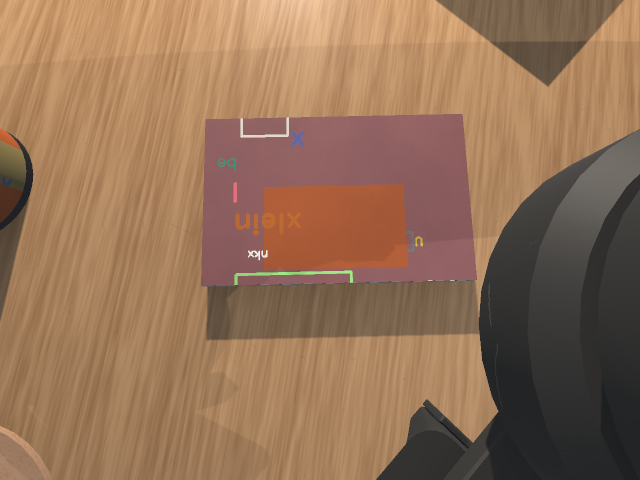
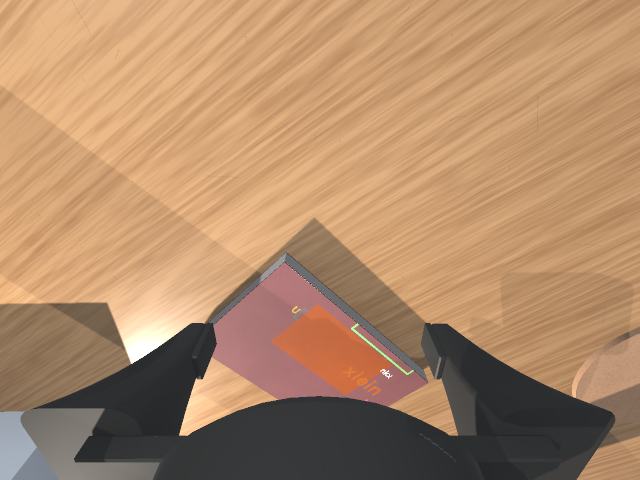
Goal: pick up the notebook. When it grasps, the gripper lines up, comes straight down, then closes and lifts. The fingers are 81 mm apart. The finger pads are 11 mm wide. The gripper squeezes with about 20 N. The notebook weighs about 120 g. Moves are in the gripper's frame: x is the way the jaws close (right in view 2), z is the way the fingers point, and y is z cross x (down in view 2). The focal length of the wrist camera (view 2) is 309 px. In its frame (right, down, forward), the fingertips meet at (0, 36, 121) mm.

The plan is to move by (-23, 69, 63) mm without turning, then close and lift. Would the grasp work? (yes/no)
no

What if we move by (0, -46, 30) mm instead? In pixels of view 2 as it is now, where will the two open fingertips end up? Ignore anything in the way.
(220, 196) and (417, 196)

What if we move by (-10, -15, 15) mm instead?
(197, 279) and (393, 279)

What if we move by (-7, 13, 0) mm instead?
(202, 356) and (400, 356)
